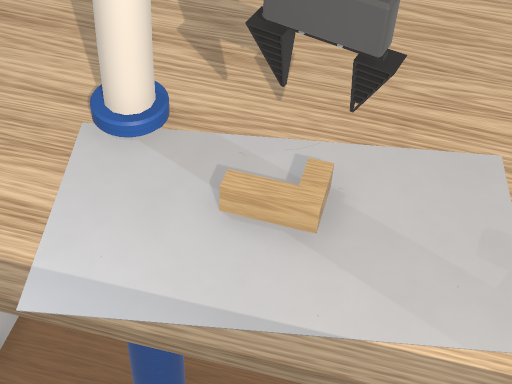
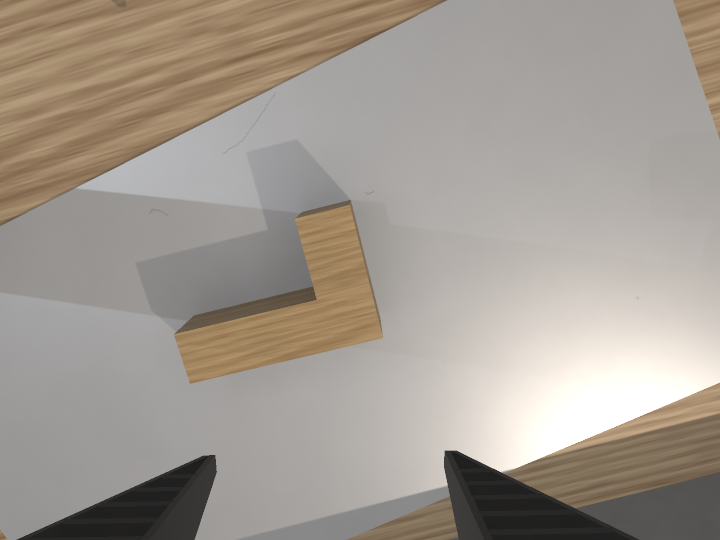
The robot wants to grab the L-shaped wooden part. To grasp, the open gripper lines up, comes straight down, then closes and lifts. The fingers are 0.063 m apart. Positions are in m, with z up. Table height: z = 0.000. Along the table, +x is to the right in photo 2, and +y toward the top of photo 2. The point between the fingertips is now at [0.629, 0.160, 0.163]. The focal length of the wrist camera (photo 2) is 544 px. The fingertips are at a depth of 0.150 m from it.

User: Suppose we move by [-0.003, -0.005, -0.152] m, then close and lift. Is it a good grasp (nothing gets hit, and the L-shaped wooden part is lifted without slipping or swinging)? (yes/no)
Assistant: no

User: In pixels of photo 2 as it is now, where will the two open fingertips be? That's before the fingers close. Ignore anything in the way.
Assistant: [283, 322] and [397, 319]
